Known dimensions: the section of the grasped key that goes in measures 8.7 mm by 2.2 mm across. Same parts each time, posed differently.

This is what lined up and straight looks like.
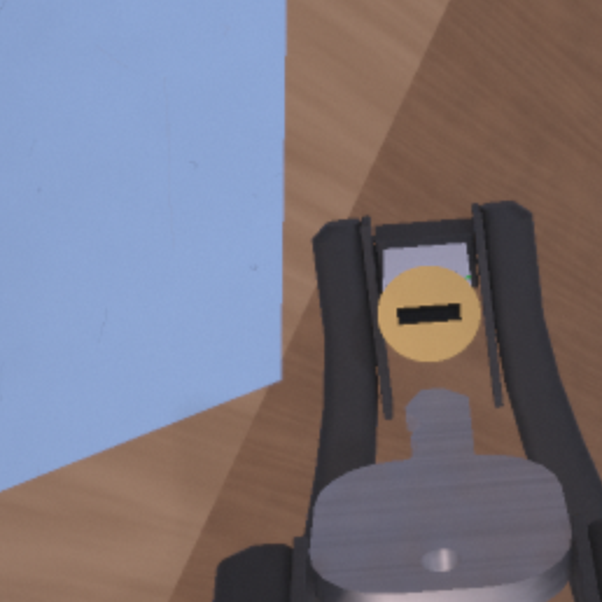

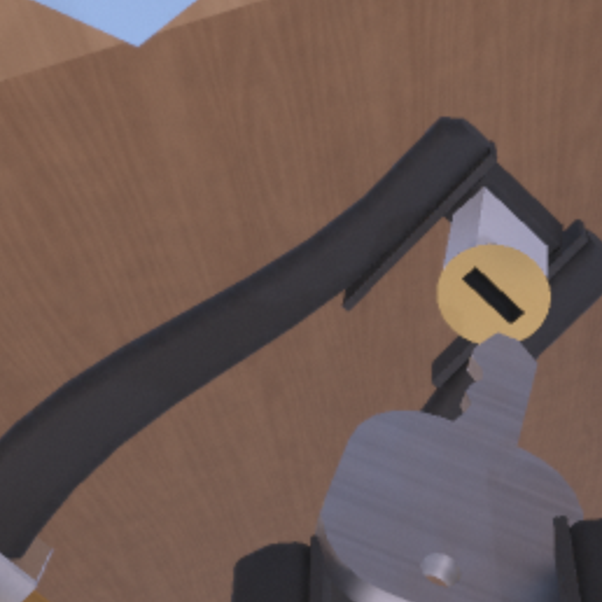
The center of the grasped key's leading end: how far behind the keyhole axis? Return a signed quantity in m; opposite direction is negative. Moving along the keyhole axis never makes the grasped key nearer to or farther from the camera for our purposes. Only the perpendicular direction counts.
0.0004
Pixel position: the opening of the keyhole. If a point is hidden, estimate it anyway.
(493, 295)
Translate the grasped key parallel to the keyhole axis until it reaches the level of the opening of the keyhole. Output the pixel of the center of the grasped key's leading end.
(508, 300)
